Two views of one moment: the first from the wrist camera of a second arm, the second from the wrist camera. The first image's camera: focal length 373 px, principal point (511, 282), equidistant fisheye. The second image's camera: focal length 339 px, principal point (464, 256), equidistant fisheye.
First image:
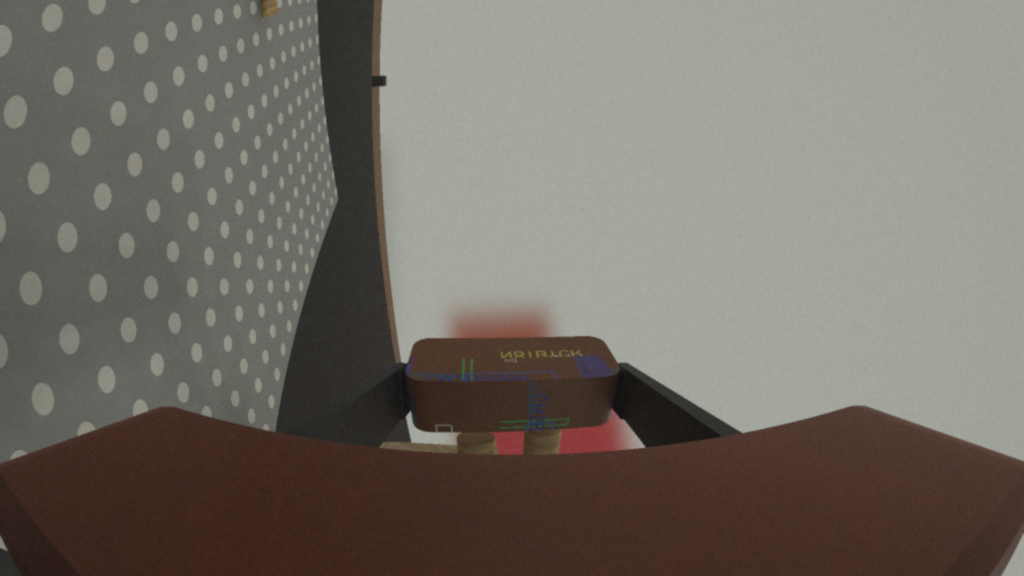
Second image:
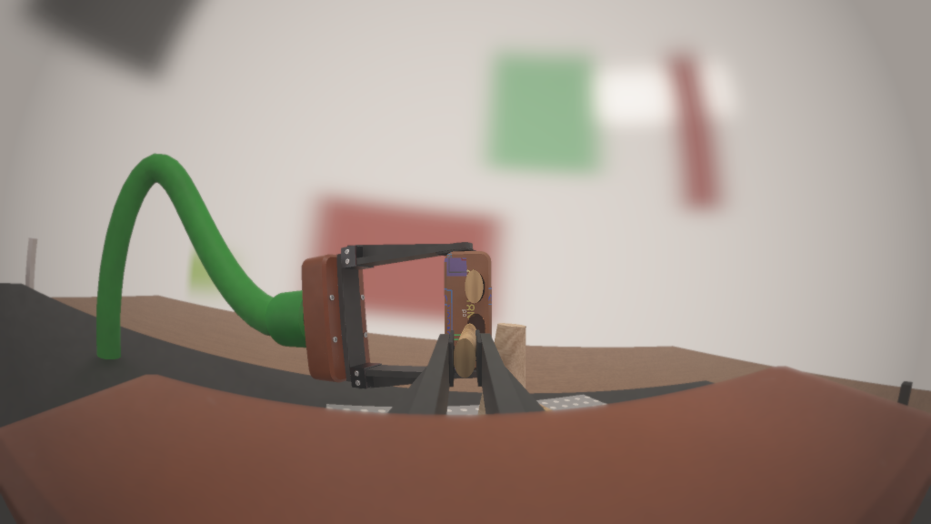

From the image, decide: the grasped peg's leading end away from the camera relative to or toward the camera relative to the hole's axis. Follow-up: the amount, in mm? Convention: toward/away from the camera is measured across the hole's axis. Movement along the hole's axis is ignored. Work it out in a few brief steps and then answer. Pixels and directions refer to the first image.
Leading end at (475, 437), hole at (483, 402)
Gap along the axis ≈ 17.6 mm
Pushed straight in, it lands at (475, 407)
Its miss has a component of 5.0 px toward the camera
Scale that way ≈ 1.46 px/mm
Offset = 5.0 / 1.46 = 3.4 mm
So: Toward, 3.4 mm
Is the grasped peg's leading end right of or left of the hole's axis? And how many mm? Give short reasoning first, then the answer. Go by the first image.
Leading end at (475, 437), hole at (483, 402)
Gap along the axis ≈ 17.6 mm
Pushed straight in, it lands at (475, 407)
Its miss has a component of 8.4 px left
Scale that way ≈ 2.36 px/mm
Offset = 8.4 / 2.36 = 3.6 mm
So: Left, 3.6 mm
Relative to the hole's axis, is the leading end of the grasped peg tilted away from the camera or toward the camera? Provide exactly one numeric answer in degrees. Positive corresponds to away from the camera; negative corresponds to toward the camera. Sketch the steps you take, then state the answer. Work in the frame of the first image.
Leading end at (475, 437)
10 mm back along its center line: (476, 452)
If it were straight, that would be at (476, 452)
The difference has a component of 0.0 px away from the camera
At about 1.51 px/mm, that's 0.0 / 1.51 = 0.0 mm
Its back end leans asin(0.0 / 10) = 0° that way
So: 0
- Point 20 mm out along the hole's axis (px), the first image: (483, 436)
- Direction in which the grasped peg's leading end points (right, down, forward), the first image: [0.03, -0.94, -0.34]
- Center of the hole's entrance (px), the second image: (476, 328)
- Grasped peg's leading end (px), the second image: (469, 337)
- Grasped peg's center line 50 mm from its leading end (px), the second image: (465, 352)
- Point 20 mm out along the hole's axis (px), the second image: (475, 332)
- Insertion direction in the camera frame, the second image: [0.05, 0.10, 0.99]
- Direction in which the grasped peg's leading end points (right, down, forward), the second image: [0.05, 0.10, 0.99]
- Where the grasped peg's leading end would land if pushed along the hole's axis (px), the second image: (470, 333)
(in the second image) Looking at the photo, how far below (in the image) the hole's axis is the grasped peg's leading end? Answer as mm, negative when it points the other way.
3.6
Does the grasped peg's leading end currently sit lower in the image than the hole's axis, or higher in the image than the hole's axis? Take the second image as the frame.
Lower
